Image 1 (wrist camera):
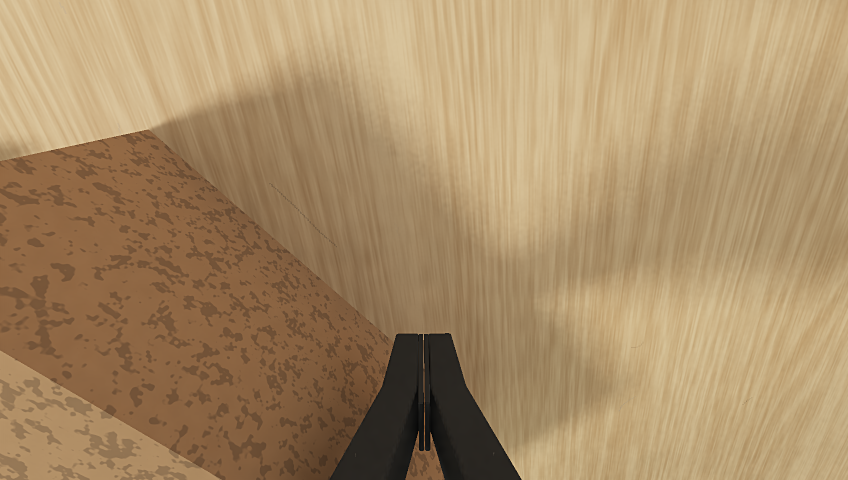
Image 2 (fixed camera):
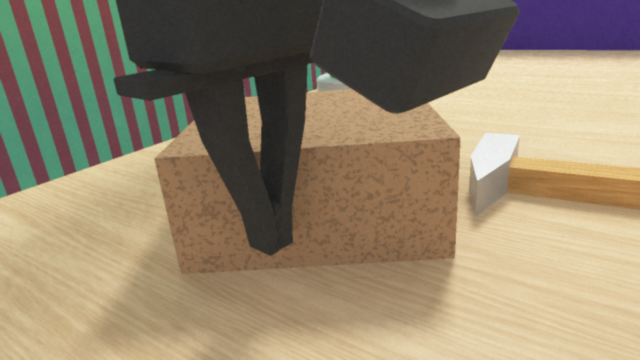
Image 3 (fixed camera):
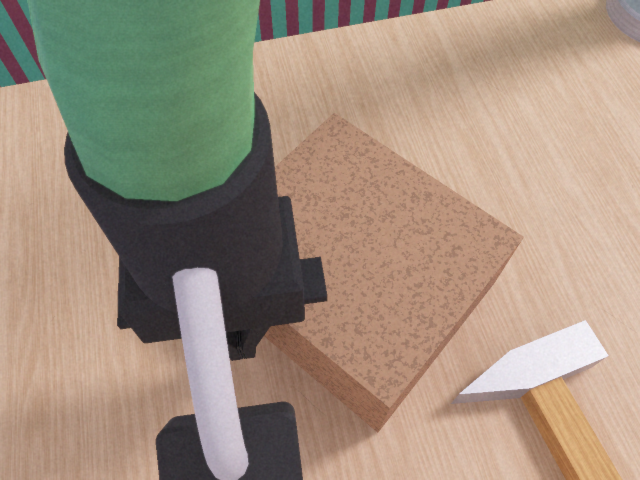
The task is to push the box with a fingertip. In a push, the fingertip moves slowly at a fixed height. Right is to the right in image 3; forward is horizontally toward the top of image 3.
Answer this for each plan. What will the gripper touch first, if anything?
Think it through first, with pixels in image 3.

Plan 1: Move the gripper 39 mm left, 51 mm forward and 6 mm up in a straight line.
Path of the gripper's tip: (242, 347) to (182, 262)
Height above the table: 25 mm to 31 mm
After 7 mm, a finger hits the box at (254, 296).
Answer: The box
